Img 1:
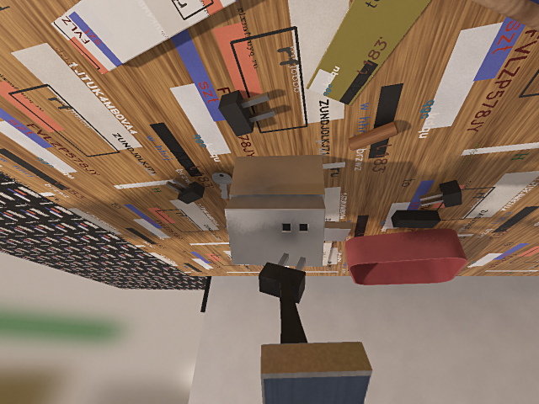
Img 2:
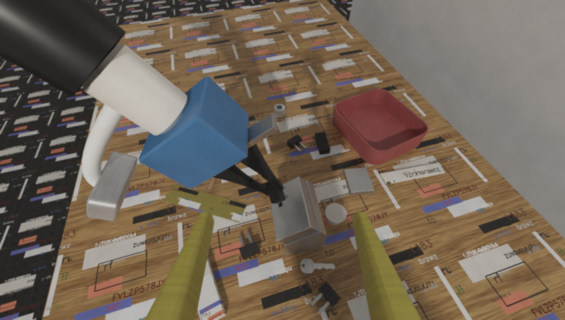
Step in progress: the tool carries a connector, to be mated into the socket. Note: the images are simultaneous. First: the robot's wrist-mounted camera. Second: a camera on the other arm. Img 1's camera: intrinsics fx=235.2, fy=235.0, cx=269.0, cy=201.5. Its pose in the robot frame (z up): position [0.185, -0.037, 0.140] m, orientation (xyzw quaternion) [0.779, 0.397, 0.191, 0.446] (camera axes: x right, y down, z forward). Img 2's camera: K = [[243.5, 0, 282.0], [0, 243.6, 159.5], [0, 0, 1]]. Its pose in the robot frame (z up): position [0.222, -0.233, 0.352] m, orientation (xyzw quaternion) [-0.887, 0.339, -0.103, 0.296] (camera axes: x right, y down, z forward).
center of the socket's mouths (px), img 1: (294, 228)
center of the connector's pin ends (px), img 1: (294, 257)
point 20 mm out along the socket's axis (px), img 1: (294, 244)
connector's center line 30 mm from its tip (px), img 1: (279, 287)
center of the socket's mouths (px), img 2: (279, 200)
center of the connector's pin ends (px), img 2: (285, 192)
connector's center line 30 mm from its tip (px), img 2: (273, 191)
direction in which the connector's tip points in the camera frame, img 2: [0.49, 0.16, 0.86]
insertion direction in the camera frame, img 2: [0.56, 0.42, 0.71]
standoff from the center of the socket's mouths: 11 mm
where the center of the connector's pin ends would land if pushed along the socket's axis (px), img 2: (290, 195)
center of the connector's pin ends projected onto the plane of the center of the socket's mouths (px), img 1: (294, 248)
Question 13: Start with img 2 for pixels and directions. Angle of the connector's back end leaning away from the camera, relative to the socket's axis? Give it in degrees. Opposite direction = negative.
-13
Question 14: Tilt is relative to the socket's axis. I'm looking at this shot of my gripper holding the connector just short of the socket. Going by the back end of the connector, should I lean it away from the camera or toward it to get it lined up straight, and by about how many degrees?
Away from the camera, 13°
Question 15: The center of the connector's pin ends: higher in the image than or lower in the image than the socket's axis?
higher
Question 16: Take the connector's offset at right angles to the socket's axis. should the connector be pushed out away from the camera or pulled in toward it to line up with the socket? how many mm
pushed out away from the camera, 12 mm
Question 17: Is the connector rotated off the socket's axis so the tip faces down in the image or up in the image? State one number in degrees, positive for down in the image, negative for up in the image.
-12
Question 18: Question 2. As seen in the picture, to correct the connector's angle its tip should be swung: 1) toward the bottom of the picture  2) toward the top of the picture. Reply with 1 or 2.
1
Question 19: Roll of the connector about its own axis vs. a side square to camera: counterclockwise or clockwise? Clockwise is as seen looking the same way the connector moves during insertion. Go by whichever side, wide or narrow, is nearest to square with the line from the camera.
counterclockwise
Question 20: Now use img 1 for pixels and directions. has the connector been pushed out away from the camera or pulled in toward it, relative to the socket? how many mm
pushed out away from the camera, 17 mm
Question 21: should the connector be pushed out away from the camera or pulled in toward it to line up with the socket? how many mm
pulled in toward the camera, 17 mm
